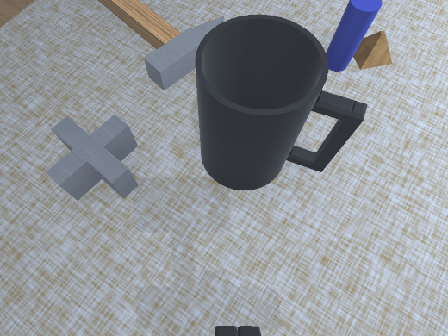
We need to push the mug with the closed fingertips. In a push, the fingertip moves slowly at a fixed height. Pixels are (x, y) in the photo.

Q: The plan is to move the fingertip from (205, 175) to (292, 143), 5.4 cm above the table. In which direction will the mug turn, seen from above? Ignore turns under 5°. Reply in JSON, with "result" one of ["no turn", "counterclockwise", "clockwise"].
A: {"result": "counterclockwise"}

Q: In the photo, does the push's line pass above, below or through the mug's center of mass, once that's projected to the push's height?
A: Below it

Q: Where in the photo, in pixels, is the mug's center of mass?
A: (256, 124)

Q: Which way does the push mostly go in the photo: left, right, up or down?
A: right
